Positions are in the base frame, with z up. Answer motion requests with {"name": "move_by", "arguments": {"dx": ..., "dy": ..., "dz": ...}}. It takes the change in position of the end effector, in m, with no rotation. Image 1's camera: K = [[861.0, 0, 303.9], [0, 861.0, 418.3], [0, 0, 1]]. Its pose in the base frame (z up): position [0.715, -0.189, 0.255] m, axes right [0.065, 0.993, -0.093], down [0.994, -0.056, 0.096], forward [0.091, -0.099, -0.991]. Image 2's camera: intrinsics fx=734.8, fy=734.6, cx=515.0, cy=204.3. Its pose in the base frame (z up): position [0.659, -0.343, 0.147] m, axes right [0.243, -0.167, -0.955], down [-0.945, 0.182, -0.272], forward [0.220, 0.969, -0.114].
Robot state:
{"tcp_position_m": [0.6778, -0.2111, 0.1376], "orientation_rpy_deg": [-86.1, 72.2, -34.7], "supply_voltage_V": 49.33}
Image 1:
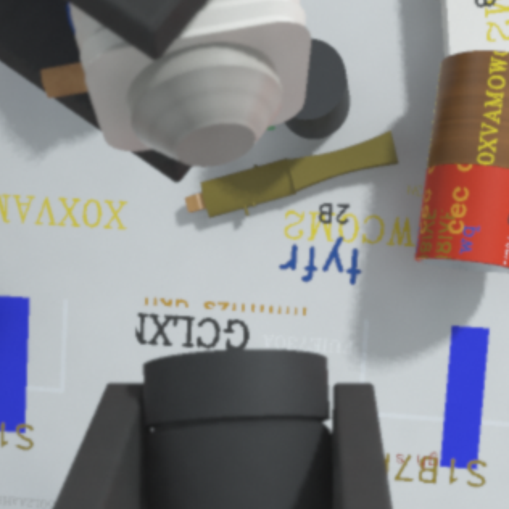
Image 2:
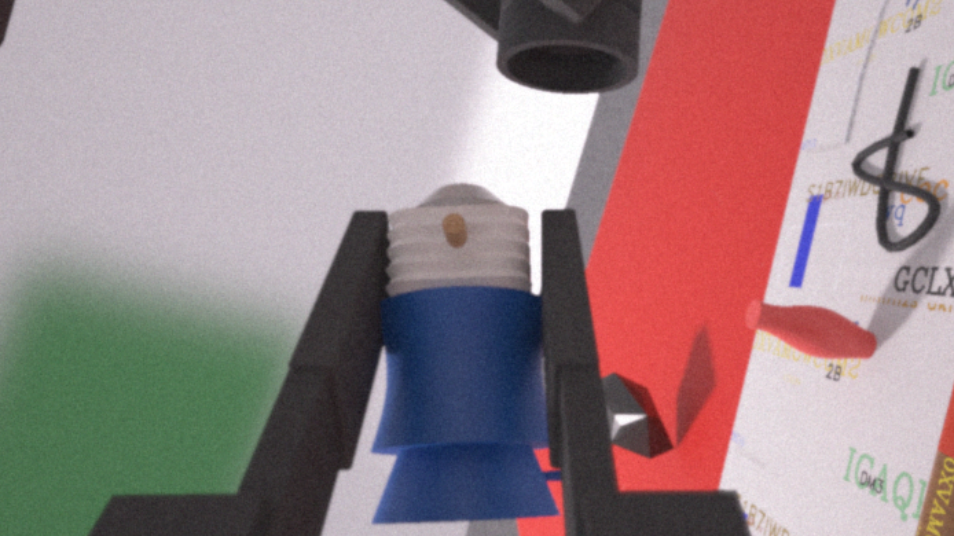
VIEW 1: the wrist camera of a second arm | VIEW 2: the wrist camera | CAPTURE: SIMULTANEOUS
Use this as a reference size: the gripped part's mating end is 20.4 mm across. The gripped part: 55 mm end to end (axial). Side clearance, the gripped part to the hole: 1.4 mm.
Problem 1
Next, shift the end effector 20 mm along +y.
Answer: {"name": "move_by", "arguments": {"dx": 0.0000, "dy": 0.0200, "dz": 0.0000}}

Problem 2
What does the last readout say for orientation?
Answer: [-86.1, 72.2, -34.7]
